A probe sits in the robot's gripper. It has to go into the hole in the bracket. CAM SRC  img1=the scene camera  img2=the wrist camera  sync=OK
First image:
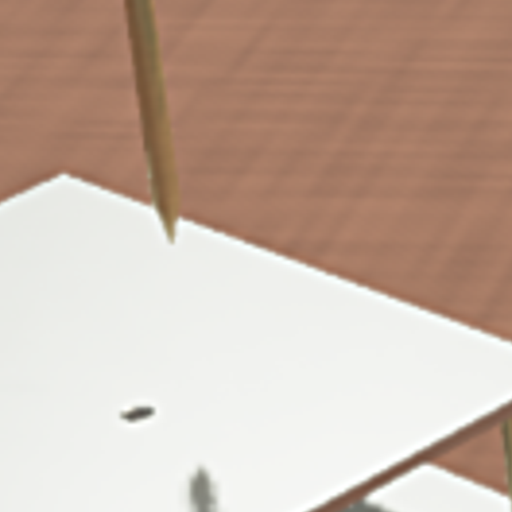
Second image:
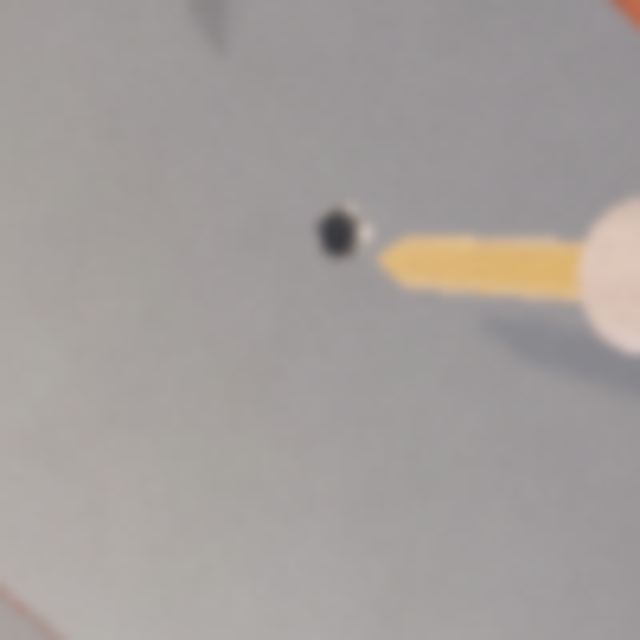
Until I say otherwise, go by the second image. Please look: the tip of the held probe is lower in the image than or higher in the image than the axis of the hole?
Lower

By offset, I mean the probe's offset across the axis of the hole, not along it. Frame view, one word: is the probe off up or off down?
down

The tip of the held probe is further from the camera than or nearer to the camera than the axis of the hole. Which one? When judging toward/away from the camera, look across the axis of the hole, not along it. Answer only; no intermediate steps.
Nearer

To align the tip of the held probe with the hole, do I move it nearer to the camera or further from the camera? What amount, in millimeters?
Further, 8.5 mm

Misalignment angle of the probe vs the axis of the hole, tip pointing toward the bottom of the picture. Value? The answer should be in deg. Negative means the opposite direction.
-9

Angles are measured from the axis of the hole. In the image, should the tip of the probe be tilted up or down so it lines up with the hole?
down
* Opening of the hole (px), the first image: [137, 413]
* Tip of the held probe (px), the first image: [172, 243]
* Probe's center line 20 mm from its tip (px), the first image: [152, 98]
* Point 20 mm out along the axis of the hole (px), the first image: [114, 281]
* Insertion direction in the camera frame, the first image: [0.12, 0.86, 0.50]
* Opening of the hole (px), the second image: [342, 233]
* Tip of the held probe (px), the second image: [380, 259]
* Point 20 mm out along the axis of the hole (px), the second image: [445, 199]
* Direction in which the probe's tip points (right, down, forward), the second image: [-0.42, -0.04, 0.91]
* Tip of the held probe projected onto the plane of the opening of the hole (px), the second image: [268, 292]
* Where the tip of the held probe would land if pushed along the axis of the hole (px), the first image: [195, 391]

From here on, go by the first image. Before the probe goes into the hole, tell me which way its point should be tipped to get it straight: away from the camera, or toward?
Away
